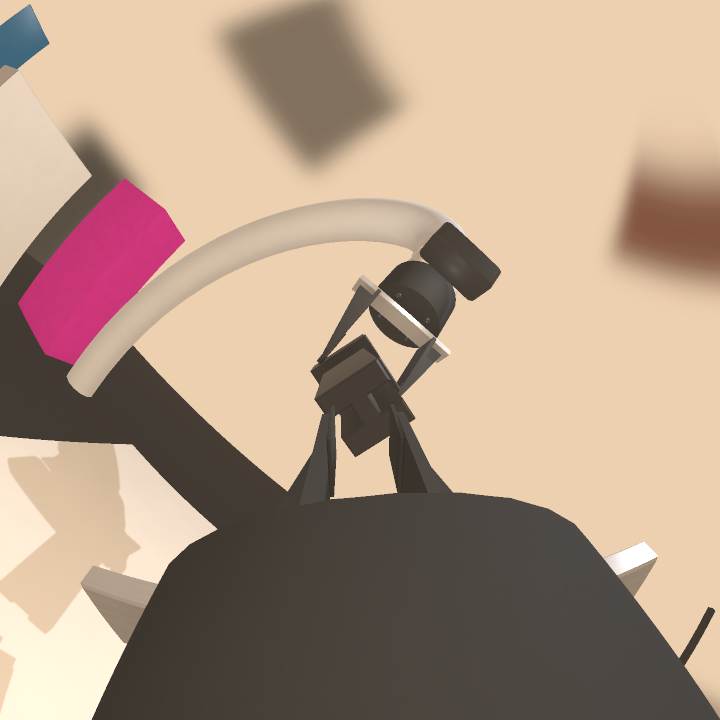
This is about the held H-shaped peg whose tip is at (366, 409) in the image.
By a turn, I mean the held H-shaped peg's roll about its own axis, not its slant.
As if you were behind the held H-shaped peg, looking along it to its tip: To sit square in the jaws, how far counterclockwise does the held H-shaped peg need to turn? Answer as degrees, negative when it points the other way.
-16

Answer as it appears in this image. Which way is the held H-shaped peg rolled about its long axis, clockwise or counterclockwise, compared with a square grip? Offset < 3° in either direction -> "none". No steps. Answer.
Clockwise

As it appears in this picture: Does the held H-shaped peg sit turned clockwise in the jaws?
Yes
